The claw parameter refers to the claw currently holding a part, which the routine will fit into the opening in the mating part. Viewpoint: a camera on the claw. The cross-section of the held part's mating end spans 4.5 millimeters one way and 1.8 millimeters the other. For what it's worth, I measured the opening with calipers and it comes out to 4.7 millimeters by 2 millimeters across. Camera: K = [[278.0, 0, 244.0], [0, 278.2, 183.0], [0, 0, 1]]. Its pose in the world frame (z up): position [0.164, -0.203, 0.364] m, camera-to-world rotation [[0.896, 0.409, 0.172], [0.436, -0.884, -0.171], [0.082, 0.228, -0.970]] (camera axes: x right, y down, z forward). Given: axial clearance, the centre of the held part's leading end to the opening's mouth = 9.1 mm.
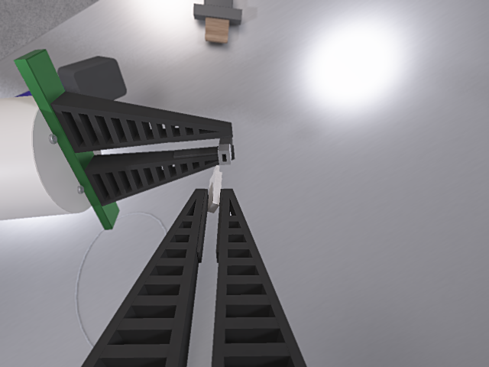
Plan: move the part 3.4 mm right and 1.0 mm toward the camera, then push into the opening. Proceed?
Not yet. Tilt the part's back end 3° left and 9° toward the camera, pivoting on its tip. Twist it 30° counterclockwise, as seen from its back end. Then make that move, and slide it straight in.
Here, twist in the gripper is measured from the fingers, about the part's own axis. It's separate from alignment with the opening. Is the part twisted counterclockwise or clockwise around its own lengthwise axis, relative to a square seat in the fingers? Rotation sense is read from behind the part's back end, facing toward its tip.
clockwise
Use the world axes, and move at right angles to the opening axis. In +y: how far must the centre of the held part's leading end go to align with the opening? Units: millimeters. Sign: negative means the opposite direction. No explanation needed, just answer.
+1.8
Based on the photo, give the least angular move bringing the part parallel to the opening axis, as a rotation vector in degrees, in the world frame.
[-8, -5, -1]
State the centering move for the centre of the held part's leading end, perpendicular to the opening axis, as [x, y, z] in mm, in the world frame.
[2.9, 1.8, 0.5]
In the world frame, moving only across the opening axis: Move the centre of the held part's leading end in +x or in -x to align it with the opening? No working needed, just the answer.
+x
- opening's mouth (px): (224, 158)
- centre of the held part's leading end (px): (216, 168)
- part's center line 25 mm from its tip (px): (213, 206)
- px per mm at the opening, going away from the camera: 1.5
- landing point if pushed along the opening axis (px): (218, 158)
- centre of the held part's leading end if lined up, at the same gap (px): (223, 167)
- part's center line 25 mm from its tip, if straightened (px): (211, 200)
